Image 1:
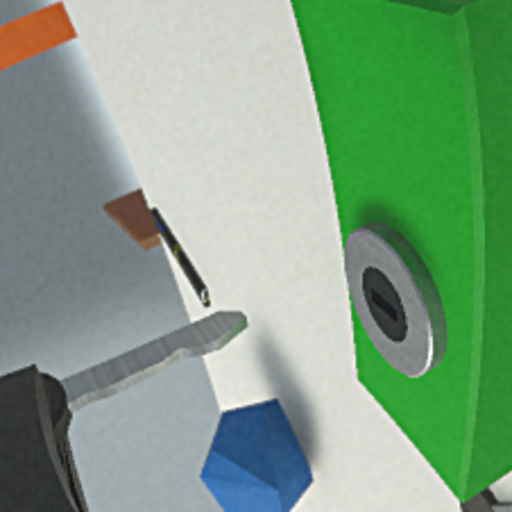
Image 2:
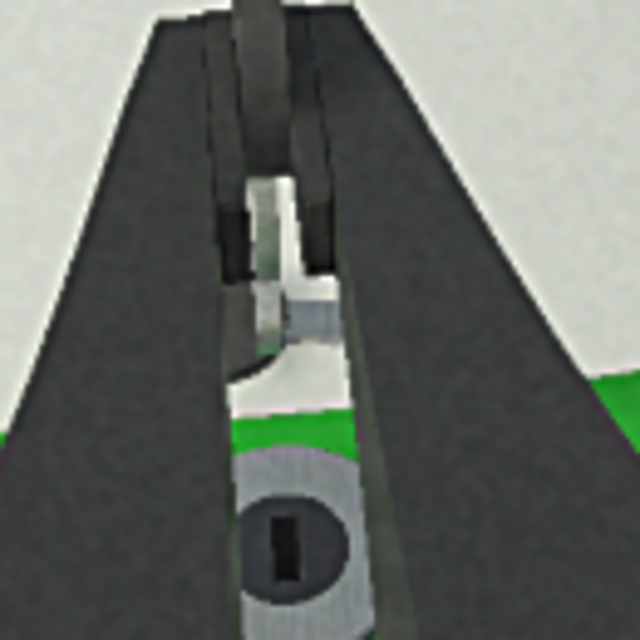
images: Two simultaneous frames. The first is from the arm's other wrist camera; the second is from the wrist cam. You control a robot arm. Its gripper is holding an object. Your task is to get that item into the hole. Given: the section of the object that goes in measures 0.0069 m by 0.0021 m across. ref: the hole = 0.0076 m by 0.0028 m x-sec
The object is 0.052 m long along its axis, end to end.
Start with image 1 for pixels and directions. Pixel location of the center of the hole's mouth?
(384, 304)
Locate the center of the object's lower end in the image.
(244, 318)
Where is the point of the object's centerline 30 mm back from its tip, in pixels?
(79, 391)
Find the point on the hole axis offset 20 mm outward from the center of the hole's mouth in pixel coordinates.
(277, 359)
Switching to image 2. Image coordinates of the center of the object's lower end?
(269, 346)
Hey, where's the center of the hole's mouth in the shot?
(285, 548)
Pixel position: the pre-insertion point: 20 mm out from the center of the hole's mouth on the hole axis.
(280, 457)
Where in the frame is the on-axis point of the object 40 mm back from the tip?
(258, 60)
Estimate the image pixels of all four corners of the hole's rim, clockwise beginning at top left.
(269, 517), (296, 515), (302, 580), (274, 582)
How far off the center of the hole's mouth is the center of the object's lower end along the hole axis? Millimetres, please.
20.0 mm
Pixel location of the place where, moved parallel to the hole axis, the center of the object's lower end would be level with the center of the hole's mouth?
(275, 445)
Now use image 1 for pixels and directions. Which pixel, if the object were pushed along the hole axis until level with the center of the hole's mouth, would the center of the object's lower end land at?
(343, 270)
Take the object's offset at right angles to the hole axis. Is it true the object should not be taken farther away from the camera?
Yes
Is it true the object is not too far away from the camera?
No
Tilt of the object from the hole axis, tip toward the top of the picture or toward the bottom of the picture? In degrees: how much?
0°
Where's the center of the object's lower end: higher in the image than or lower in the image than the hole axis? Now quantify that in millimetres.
Higher, 8.1 mm
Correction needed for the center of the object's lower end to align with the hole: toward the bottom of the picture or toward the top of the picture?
Down
